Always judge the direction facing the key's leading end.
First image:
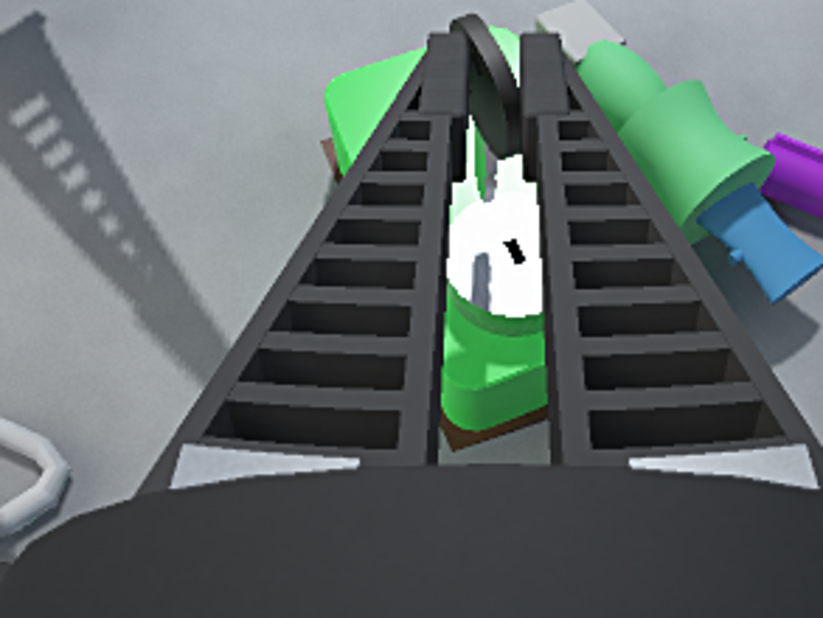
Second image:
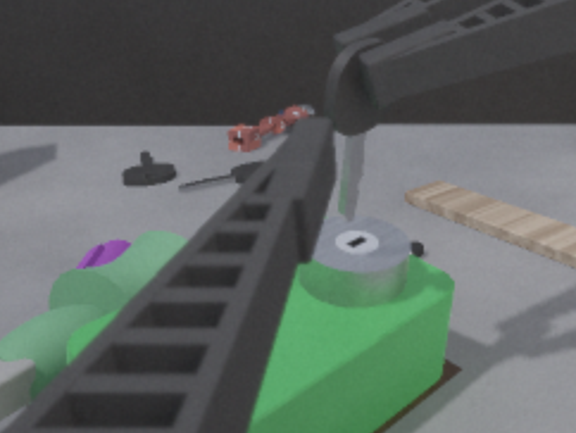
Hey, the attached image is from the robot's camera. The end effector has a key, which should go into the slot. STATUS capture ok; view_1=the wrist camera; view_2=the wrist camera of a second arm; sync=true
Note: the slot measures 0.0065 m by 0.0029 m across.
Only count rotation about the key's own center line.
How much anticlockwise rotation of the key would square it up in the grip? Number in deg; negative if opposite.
+25
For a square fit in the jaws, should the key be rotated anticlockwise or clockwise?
anticlockwise
